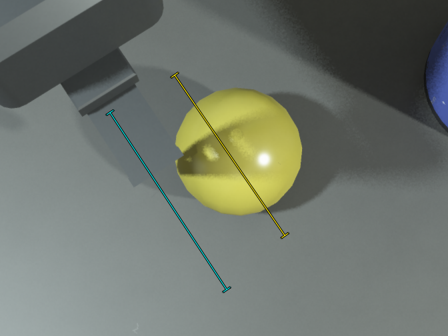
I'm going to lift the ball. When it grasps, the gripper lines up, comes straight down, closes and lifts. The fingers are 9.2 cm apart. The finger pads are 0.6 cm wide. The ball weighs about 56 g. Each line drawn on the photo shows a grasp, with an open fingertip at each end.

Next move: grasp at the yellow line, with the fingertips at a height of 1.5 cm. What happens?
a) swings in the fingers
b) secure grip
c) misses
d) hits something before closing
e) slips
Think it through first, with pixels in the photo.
Open fingertips: (174, 75) and (284, 235)
Way in: clear.
The fingers overlap it by 4.1 cm from their tips.
Width at the pads: 5.6 cm
Once gripped, the pads press on it head-on.
Weight: about 56 g
Center of mass: (238, 151), 0.3 cm horizontally from the middle of where it's gripped
The pads can hold that.
Answer: b
